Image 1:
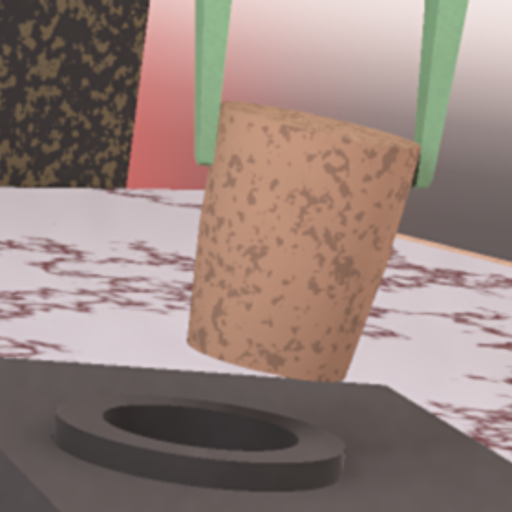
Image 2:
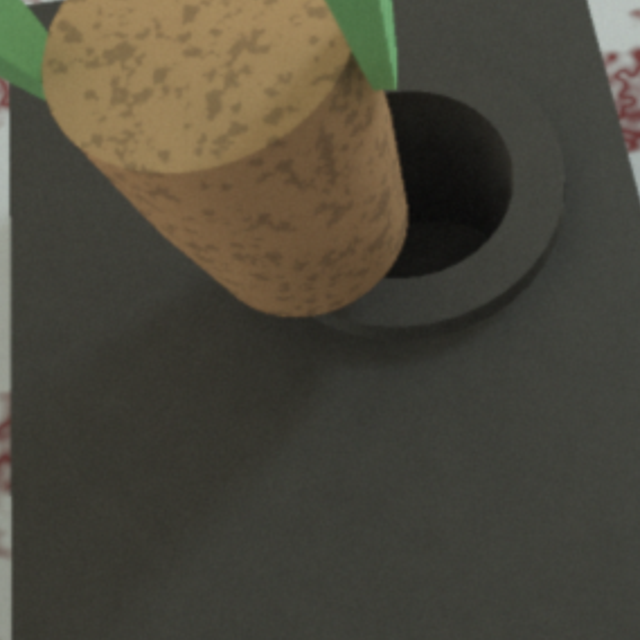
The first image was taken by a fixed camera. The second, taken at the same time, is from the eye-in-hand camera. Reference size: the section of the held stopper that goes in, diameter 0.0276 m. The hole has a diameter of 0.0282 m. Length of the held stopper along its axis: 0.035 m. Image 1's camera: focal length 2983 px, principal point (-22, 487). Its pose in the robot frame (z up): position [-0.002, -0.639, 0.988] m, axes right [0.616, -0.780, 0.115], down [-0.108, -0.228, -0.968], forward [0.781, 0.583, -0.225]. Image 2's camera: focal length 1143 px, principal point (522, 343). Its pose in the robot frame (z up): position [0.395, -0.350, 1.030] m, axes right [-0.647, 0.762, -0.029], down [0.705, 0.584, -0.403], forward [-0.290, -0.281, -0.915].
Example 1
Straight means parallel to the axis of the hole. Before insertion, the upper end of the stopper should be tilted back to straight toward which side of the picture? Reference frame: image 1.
Left

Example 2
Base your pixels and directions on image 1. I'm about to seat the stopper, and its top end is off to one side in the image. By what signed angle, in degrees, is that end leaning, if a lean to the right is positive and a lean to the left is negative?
5°

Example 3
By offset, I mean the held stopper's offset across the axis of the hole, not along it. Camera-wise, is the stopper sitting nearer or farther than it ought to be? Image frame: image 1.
farther

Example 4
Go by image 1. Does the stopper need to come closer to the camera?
Yes.

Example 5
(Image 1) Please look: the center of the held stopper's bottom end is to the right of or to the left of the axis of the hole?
Right

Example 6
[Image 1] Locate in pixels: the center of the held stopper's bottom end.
(266, 359)

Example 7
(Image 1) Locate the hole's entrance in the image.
(200, 427)

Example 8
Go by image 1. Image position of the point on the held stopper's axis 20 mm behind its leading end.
(297, 225)

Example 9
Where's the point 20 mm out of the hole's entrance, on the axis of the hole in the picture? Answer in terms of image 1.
(219, 288)

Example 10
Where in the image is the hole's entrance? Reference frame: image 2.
(404, 181)

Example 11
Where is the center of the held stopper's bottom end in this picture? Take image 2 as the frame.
(308, 226)

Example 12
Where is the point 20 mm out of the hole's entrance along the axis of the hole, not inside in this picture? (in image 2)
(382, 86)

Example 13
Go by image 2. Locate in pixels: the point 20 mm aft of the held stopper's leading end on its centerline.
(252, 129)

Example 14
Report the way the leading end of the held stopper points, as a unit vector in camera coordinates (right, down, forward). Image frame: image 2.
[0.12, 0.41, 0.91]

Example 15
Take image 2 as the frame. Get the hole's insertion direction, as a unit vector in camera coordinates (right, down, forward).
[0.03, 0.40, 0.91]

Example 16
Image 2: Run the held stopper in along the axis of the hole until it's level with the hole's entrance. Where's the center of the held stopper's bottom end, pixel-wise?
(322, 261)

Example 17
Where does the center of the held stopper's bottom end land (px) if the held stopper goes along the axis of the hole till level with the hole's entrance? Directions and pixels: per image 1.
(257, 417)

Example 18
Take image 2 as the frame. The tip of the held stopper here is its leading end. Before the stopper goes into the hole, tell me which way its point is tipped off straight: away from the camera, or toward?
Toward
